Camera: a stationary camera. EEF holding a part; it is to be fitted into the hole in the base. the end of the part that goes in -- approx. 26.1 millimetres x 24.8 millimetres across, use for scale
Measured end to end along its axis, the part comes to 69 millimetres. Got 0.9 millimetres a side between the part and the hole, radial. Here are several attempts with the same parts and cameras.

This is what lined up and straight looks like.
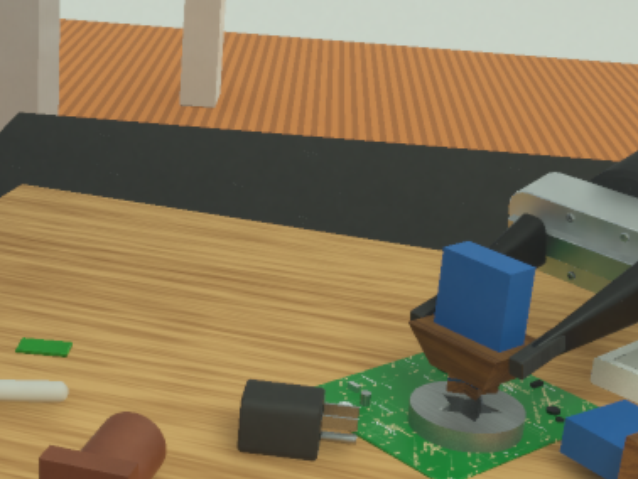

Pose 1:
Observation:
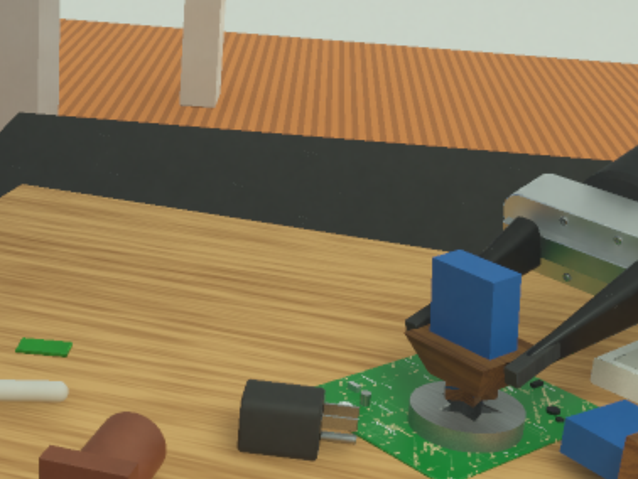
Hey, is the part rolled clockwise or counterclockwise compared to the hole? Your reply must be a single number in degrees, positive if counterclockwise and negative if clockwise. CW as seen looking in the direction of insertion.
-5
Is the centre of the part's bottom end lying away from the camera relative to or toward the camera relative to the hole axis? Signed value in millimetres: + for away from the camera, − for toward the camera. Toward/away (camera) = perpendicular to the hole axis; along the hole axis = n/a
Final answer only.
3.5
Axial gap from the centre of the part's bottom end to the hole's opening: 4.1 mm

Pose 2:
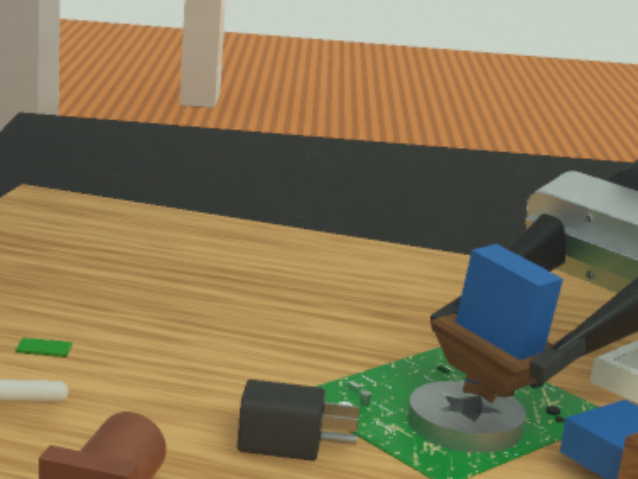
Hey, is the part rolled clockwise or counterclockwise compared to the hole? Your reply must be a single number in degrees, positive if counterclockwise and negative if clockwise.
0
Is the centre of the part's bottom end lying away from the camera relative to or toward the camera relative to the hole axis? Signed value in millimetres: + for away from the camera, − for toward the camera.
4.7
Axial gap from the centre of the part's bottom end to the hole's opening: 7.9 mm

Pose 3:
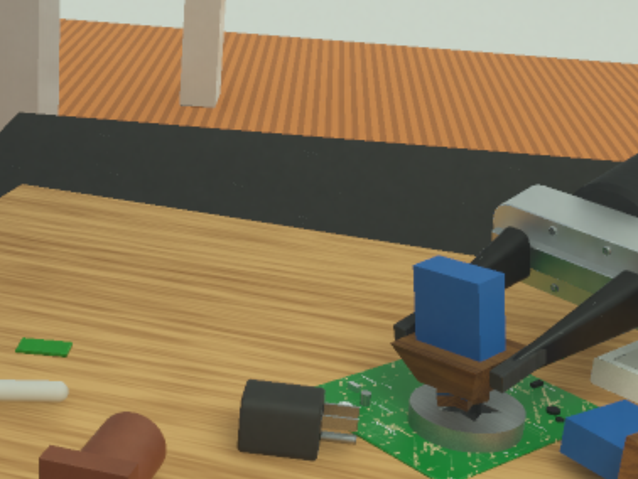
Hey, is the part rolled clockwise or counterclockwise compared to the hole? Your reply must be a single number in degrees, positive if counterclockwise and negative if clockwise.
0
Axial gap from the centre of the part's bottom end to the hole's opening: 2.5 mm

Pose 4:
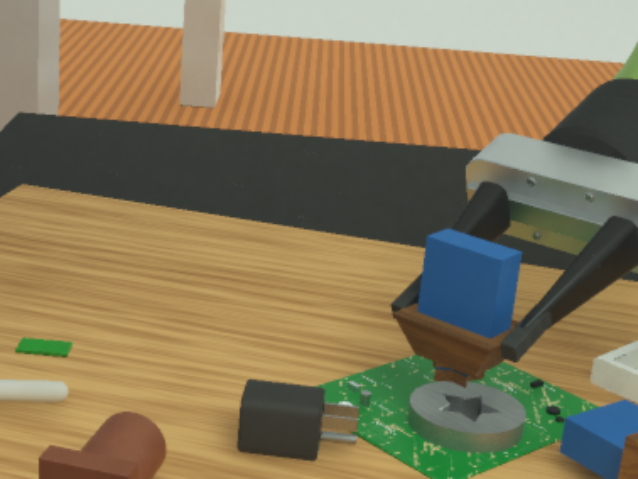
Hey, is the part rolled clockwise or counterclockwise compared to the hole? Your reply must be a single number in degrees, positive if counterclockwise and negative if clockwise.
9
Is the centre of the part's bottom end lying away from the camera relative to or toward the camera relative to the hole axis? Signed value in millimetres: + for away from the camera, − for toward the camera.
0.4
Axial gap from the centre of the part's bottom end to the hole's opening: 14.9 mm

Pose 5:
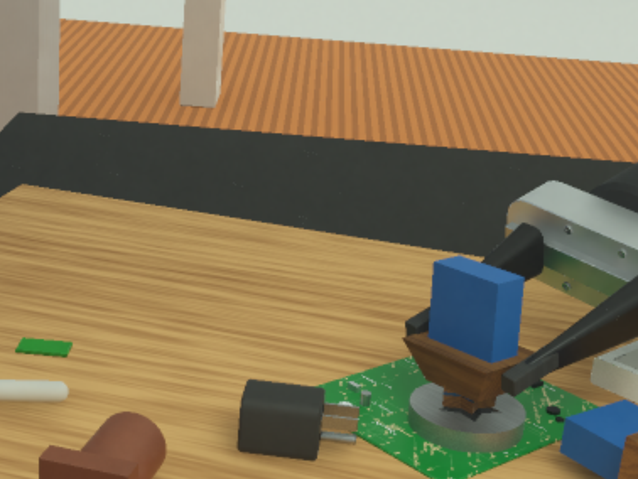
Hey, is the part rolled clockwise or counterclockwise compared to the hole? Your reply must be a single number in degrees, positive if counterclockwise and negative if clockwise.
-2
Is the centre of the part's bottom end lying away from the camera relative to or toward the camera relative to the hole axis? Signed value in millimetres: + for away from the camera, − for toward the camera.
-2.8
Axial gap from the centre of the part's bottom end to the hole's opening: 2.8 mm
